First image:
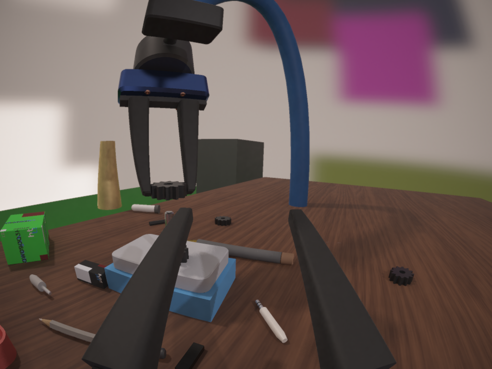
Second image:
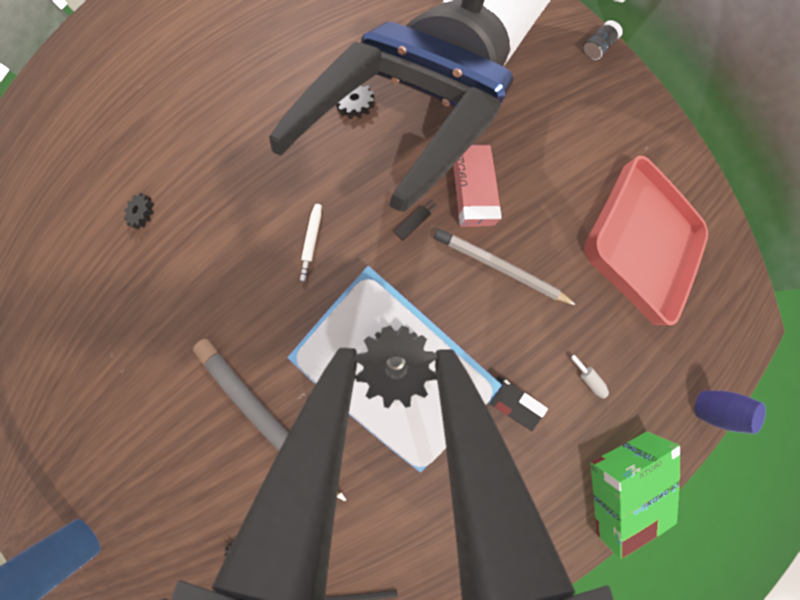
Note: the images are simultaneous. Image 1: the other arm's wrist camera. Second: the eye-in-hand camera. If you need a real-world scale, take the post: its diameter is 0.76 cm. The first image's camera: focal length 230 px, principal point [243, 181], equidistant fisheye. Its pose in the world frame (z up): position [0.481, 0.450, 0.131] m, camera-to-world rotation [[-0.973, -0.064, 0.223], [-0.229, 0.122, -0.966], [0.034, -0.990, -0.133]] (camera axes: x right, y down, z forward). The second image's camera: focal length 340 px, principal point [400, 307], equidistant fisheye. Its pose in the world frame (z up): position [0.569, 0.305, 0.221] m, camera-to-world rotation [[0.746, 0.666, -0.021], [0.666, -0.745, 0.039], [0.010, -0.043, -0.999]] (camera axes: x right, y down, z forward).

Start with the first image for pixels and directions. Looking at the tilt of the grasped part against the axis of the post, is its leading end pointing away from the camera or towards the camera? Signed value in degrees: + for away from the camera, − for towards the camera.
1
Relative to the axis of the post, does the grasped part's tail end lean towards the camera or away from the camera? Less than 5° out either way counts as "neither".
neither
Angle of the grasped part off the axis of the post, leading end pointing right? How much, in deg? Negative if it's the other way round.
1
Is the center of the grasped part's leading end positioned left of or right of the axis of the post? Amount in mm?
0.0 mm
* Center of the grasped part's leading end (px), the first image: [168, 196]
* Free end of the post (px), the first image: [169, 211]
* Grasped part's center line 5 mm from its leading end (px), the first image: [168, 189]
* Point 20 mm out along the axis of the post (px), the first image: [168, 187]
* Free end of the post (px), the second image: [395, 360]
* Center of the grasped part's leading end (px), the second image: [395, 364]
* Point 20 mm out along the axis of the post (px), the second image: [395, 367]
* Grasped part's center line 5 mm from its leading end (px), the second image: [395, 366]
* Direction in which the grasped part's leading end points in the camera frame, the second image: [-0.03, 0.06, 1.00]
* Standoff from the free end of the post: 13.0 mm
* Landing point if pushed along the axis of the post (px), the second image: [395, 360]
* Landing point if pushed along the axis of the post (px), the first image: [169, 211]
